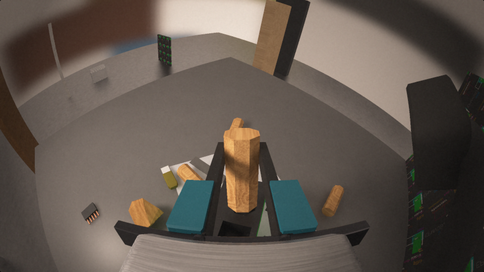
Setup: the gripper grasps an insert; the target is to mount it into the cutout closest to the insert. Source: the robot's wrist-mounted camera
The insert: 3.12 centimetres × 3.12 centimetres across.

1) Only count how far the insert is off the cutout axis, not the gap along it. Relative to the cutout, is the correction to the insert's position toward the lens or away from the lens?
Away from the lens
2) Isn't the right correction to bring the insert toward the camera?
No
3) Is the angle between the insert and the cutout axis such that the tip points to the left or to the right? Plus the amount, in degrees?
0°
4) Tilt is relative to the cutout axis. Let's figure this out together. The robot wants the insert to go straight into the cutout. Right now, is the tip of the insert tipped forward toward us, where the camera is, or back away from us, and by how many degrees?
Forward toward us, 22 degrees.
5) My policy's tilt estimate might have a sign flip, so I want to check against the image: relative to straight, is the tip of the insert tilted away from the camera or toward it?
The tip is tilted toward the camera.
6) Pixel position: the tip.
[242, 202]
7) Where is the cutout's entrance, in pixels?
[243, 202]
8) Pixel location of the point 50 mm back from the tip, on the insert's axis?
[242, 164]
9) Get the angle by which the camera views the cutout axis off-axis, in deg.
26°
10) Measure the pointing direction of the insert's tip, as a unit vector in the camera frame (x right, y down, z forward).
[0.01, 0.94, 0.35]
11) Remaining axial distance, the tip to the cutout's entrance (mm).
Hard to tell at this size: about 24 to 48 mm. A closer look would settle it.
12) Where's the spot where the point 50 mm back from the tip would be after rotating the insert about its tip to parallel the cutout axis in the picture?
[242, 177]
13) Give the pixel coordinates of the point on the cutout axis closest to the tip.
[243, 191]
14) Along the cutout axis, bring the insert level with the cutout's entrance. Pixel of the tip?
[242, 212]
